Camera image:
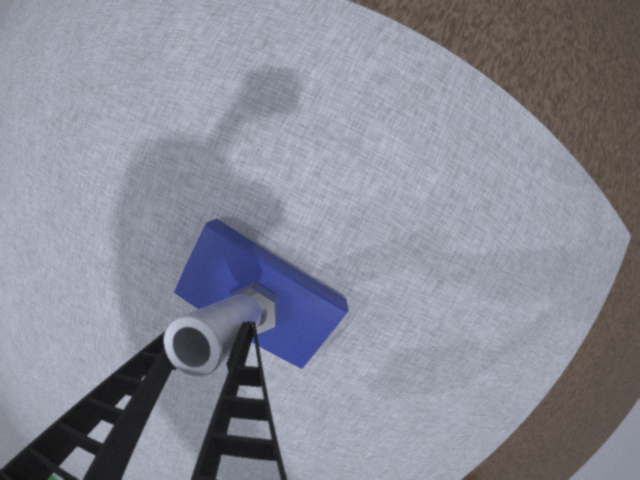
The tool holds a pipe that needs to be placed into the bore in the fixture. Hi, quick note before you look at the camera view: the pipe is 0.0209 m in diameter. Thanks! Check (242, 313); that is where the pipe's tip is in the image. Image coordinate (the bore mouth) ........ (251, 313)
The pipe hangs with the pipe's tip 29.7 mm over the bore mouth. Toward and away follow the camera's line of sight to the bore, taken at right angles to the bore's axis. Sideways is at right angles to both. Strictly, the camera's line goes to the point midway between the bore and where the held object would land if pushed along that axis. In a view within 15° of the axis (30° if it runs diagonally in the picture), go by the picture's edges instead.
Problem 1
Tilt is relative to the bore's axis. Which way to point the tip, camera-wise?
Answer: Toward the camera.

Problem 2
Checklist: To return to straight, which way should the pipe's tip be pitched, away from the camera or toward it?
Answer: The tip should be pitched 16° toward the camera.

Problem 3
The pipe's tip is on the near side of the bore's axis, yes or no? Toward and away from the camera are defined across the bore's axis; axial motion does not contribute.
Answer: yes

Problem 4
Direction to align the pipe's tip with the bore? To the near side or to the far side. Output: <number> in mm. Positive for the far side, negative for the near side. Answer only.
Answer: +15.0

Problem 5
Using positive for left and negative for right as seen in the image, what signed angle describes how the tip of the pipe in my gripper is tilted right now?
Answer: -7°

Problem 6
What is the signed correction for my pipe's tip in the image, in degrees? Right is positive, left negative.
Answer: -7°

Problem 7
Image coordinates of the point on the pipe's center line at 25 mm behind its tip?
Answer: (228, 322)

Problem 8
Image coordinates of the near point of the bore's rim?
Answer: (258, 300)

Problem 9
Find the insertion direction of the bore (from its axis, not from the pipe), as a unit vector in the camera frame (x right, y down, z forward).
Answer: [0.00, -0.21, 0.98]

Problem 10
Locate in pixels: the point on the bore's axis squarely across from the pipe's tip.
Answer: (240, 336)

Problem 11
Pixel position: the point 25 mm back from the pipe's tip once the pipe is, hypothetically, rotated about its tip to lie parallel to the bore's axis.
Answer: (229, 337)

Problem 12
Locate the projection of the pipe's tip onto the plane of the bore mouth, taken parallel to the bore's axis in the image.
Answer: (254, 292)
